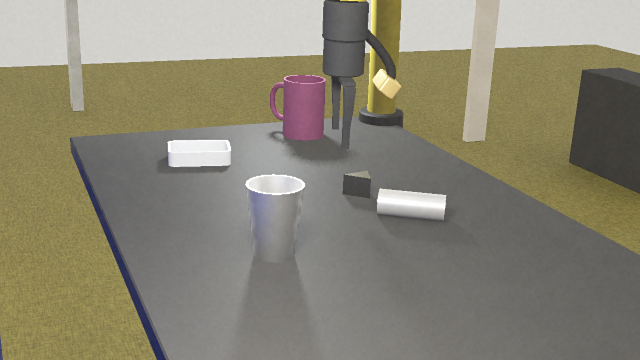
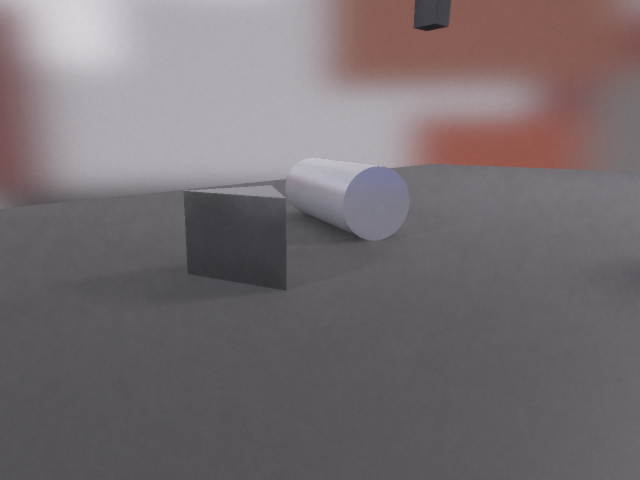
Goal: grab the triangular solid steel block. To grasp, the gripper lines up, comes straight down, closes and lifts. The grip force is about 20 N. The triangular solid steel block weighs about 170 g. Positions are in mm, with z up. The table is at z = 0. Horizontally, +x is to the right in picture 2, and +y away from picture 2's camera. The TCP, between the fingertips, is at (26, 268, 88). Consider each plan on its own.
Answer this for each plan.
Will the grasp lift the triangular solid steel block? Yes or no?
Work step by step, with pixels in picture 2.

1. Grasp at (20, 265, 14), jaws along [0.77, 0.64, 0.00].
Open fingertips: (146, 280) and (397, 234)
Their height above the table: 14 mm
Way in: clear.
Between the pads: nothing. They close 2 mm to the side of it.
Answer: No

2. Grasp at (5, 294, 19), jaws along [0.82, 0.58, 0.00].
Open fingertips: (126, 235) and (358, 211)
Their height above the table: 19 mm
Way in: clear.
The fingers overlap it by 12 mm from their tips.
Width at the pads: 28 mm
Once gripped, the pads press on it about 25° from head-on.
Weight: about 170 g
Center of mass: (247, 233), 0 mm horizontally from the middle of where it's gripped
The pads can hold that.
Answer: Yes

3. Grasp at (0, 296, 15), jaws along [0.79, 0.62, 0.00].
Open fingertips: (115, 249) and (342, 220)
Their height above the table: 15 mm
Way in: clear.
The fingers overlap it by 16 mm from their tips.
Width at the pads: 33 mm
Once gripped, the pads press on it about 25° from head-on.
Weight: about 170 g
Center of mass: (247, 233), 5 mm horizontally from the middle of where it's gripped
The pads can hold that.
Answer: Yes
